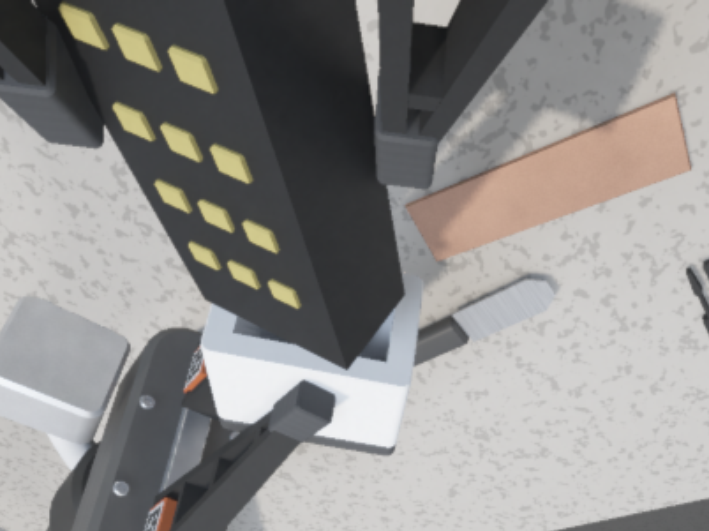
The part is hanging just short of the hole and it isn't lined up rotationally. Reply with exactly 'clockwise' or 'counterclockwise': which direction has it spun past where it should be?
clockwise
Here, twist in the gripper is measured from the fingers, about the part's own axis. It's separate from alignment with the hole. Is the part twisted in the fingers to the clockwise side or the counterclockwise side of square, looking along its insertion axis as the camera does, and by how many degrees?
the clockwise side, 29 degrees
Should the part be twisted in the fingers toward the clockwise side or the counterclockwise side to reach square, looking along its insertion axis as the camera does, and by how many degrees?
the counterclockwise side, 29 degrees
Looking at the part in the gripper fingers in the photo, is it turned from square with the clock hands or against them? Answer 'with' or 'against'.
with
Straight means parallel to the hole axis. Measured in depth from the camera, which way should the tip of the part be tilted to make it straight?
Away from the camera
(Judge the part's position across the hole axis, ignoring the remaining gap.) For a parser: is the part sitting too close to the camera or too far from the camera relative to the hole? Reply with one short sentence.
It is too close to the camera.
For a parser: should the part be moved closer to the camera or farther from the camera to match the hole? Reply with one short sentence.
It should be moved farther from the camera.
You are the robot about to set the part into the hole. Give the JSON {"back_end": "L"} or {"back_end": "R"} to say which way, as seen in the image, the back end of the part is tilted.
{"back_end": "L"}
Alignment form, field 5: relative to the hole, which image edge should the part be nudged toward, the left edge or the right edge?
Right edge
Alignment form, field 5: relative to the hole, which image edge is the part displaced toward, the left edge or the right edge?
Left edge
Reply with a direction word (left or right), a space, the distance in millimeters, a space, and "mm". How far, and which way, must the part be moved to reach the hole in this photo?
right 3 mm
